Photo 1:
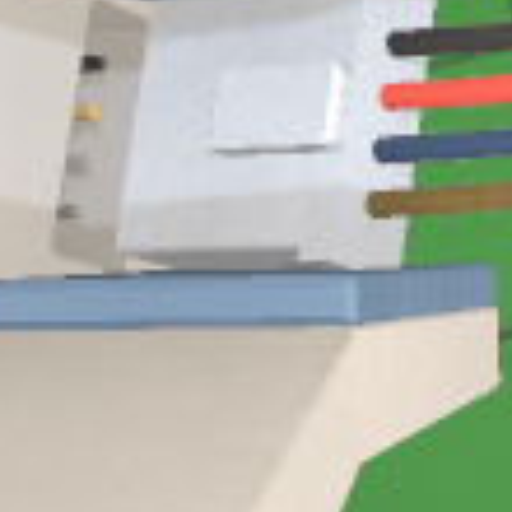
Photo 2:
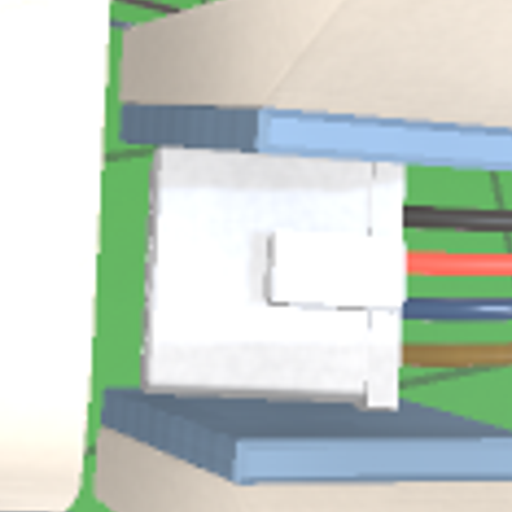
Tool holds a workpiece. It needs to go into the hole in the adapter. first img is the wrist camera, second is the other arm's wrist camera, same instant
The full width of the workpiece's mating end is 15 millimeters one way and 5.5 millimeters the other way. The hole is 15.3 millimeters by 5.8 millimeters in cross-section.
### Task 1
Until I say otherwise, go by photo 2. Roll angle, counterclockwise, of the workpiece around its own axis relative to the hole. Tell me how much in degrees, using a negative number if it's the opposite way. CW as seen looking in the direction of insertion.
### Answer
0

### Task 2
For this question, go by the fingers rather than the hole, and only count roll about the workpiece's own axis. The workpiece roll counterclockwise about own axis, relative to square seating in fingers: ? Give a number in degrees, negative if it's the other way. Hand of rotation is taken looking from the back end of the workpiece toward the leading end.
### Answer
-14

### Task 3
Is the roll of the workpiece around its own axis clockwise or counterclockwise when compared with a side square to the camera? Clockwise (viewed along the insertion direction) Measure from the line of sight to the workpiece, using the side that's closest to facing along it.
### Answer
clockwise
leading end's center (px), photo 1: (165, 134)
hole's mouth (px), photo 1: (108, 136)
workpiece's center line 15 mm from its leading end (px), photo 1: (375, 124)
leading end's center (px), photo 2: (147, 270)
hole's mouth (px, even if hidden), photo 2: (79, 265)
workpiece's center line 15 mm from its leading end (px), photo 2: (383, 284)
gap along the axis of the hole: 0.0042 m
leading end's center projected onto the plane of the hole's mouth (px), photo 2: (79, 265)
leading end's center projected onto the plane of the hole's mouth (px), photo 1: (110, 136)
